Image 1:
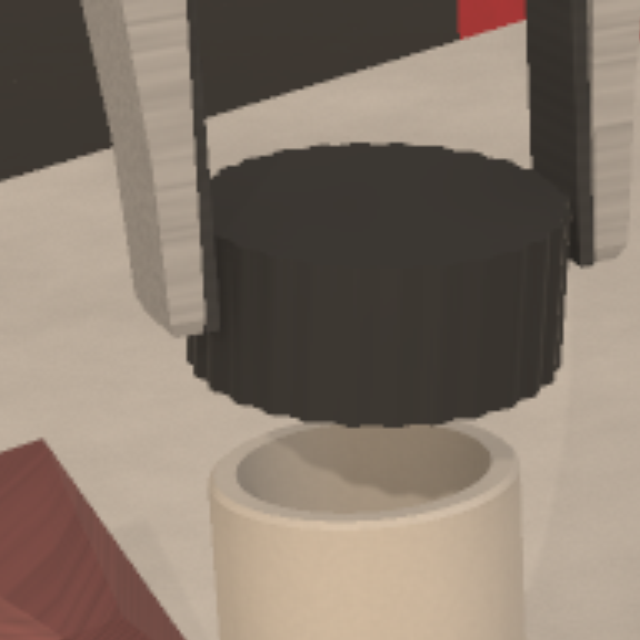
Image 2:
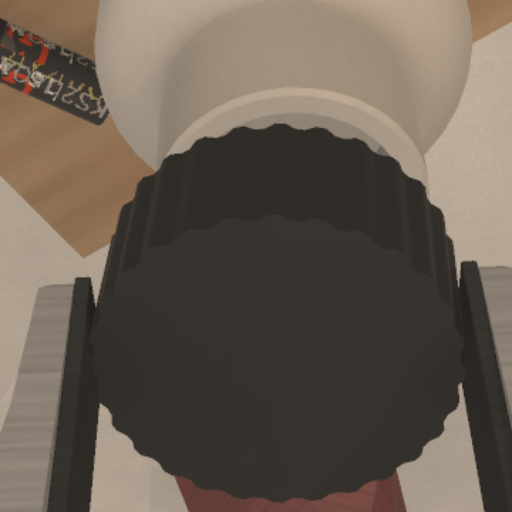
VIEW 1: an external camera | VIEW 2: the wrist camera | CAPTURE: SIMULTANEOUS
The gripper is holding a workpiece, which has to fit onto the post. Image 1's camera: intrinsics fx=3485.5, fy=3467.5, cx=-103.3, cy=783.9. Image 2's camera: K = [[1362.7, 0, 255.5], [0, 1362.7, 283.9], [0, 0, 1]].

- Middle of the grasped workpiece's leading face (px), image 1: (372, 355)
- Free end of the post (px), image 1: (362, 465)
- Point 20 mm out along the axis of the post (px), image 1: (352, 269)
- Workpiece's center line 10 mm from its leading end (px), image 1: (376, 257)
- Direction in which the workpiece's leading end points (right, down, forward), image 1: [0.03, 0.88, 0.48]
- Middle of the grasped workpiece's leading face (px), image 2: (281, 272)
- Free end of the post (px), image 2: (292, 207)
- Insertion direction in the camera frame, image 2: [-0.02, -0.66, 0.75]
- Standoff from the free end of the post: 11.1 mm
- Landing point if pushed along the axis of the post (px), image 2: (278, 206)
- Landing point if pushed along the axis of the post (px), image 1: (378, 463)

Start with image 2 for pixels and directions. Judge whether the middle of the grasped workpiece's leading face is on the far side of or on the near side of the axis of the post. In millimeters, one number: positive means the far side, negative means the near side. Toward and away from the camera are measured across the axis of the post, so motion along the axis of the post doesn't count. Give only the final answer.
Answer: -0.2

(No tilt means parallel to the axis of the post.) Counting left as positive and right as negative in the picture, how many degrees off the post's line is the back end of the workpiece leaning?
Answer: 3.4°

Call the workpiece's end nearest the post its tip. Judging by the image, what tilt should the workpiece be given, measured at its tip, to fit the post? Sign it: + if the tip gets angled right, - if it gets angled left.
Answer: -3.4°

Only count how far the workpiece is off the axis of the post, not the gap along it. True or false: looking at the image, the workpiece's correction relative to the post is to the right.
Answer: True

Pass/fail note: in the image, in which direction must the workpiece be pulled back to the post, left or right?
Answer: Right

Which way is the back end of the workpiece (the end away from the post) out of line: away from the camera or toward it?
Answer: Toward it

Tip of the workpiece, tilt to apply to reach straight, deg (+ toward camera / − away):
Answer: 4.1°
